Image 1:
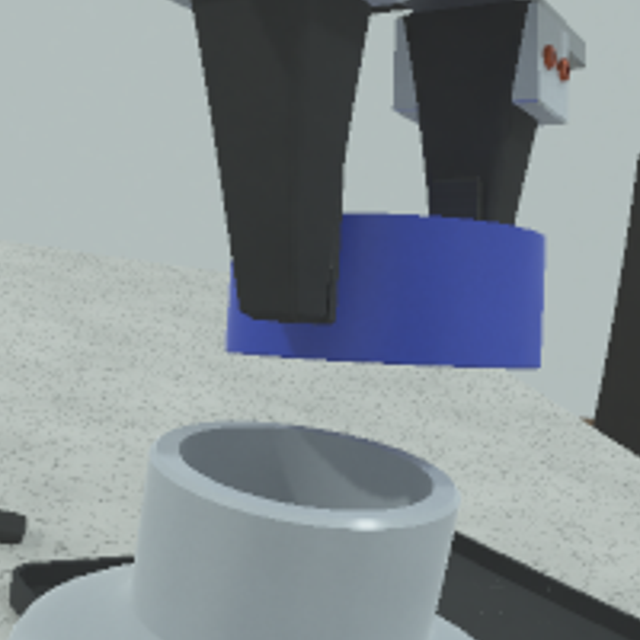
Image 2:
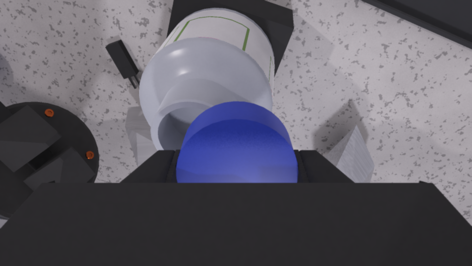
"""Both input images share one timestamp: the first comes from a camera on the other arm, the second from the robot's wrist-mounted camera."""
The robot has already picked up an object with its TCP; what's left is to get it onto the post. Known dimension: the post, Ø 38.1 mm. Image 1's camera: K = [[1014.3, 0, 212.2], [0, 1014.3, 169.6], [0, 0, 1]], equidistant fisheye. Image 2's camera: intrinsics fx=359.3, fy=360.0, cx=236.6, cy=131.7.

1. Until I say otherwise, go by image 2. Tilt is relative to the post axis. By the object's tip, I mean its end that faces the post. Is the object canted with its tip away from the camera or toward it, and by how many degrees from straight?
Tip away from the camera, 10.9°
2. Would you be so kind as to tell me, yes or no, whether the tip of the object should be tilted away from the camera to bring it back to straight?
No
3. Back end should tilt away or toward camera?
away
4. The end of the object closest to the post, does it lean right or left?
It leans left.
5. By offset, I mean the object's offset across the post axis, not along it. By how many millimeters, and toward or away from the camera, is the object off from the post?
7.1 mm toward the camera.
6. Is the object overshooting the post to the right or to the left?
right
